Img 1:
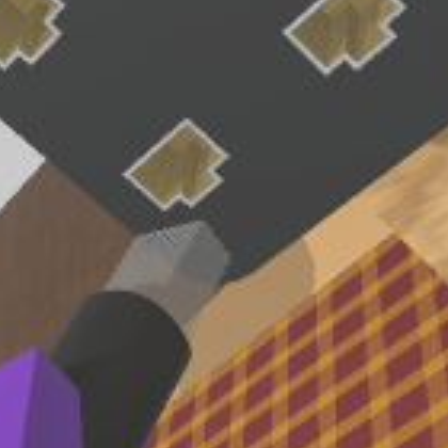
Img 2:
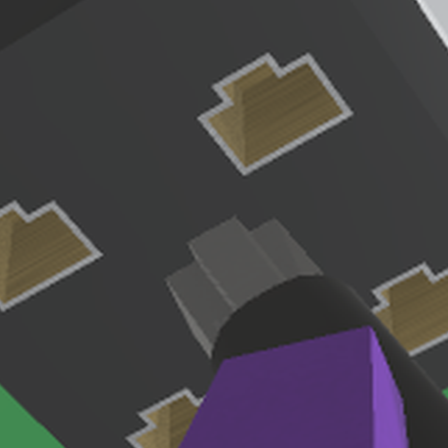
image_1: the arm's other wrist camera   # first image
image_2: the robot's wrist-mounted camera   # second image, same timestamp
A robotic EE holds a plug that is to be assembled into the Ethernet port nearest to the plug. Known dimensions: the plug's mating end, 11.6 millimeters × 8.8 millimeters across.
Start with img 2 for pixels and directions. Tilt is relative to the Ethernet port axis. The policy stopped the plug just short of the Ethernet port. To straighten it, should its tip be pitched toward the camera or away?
Its tip should be pitched toward the camera.
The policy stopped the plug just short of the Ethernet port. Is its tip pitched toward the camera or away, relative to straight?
Its tip is pitched away from the camera.
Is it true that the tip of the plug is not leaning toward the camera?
Yes
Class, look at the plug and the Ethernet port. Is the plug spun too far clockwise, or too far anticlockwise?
clockwise
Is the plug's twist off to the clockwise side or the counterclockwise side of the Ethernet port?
clockwise
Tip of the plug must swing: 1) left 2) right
2
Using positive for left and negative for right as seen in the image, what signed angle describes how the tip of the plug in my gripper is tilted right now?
19°
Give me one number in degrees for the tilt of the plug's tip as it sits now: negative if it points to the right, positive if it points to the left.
+19°
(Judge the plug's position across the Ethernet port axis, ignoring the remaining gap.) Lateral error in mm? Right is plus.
-4.8 mm
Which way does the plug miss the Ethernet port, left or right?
left
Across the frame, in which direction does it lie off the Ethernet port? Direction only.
left
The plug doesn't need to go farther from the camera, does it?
No, it doesn't.
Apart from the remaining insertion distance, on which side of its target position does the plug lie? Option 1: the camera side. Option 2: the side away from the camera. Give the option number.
2
